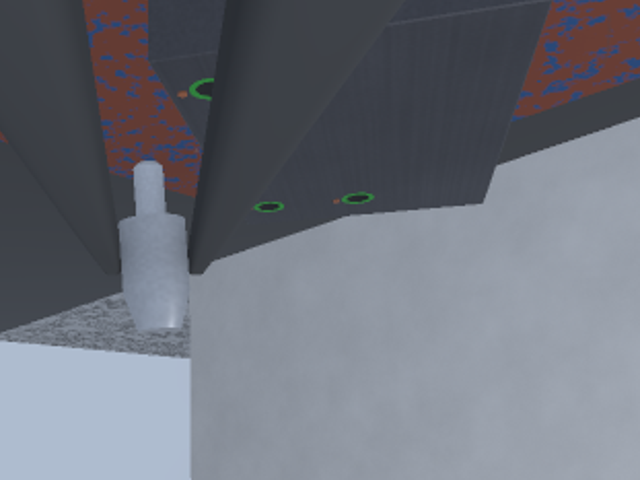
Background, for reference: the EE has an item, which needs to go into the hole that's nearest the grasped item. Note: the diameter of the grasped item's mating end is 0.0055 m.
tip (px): [147, 163]
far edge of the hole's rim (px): [210, 96]
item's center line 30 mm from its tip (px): [159, 324]
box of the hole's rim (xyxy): [195, 81, 227, 96]
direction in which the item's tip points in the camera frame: [-0.07, -0.99, 0.07]
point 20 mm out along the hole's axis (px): [212, 186]
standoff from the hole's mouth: 18 mm
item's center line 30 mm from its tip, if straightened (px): [147, 323]
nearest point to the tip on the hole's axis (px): [212, 177]
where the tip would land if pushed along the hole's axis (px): [147, 71]
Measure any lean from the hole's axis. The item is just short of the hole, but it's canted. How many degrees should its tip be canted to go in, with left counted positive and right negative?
-4°
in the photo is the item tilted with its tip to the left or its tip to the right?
left
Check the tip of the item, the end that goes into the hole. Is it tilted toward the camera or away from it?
Toward the camera
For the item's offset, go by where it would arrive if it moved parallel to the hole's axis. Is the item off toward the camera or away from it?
toward
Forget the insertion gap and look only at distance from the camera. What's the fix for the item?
Move it away from the camera.
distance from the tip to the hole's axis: 14 mm
